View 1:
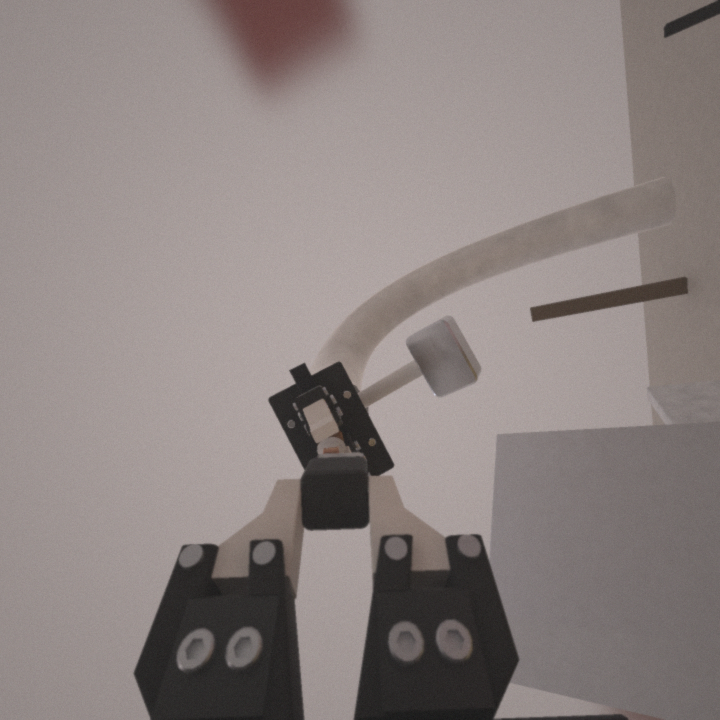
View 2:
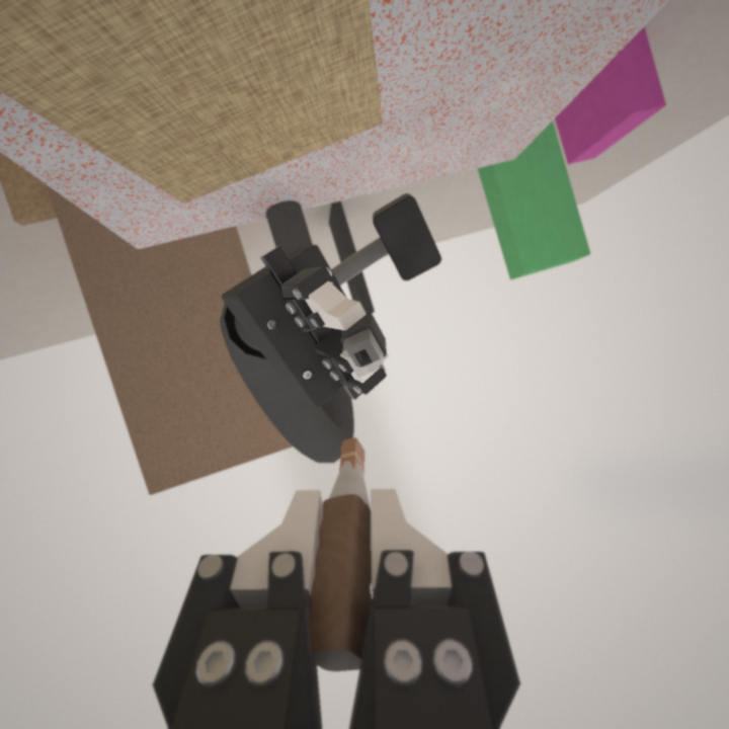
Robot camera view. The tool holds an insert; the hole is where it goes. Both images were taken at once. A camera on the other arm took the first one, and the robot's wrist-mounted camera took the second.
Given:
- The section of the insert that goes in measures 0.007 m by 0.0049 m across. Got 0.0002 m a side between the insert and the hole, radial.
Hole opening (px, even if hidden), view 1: (340, 472)
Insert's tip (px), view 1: (331, 456)
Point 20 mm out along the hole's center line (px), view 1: (343, 455)
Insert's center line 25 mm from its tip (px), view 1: (331, 447)
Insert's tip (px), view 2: (354, 445)
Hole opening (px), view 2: (363, 358)
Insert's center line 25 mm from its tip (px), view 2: (347, 522)
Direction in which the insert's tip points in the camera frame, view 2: [0.04, -0.59, 0.81]
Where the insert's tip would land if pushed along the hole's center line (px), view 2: (358, 376)
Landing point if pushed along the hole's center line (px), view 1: (321, 490)

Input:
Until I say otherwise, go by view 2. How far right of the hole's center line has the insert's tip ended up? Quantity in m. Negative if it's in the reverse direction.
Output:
-0.0016

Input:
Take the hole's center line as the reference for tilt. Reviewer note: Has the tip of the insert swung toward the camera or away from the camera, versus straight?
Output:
The tip has swung 6° toward the camera.

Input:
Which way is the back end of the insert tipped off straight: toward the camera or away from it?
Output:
The back end is tipped away from the camera.

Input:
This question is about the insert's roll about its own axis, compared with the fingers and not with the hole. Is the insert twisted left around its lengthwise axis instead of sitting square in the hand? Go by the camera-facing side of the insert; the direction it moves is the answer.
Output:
Yes

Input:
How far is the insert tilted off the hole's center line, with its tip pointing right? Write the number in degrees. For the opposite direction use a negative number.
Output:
+1

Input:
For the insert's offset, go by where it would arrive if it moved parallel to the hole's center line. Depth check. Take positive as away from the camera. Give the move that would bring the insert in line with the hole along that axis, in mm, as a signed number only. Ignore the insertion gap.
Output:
-8.2

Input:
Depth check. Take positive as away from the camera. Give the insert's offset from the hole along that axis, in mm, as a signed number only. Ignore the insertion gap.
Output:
+8.2

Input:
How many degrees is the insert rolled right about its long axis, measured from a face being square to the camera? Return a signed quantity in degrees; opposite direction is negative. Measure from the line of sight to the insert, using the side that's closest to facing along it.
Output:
-28
